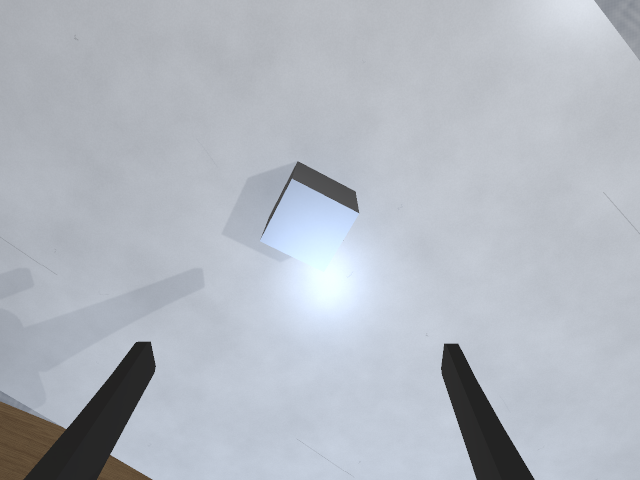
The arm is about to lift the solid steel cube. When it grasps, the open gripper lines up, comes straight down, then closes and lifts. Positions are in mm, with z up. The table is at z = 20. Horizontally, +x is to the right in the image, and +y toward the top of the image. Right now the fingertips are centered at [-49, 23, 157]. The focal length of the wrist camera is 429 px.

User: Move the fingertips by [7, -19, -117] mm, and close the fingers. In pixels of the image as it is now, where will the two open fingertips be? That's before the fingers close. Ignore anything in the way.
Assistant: [252, 245] and [400, 245]

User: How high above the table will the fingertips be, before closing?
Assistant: 20 mm

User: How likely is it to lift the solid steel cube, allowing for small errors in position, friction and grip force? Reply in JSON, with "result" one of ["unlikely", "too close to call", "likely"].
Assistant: {"result": "unlikely"}
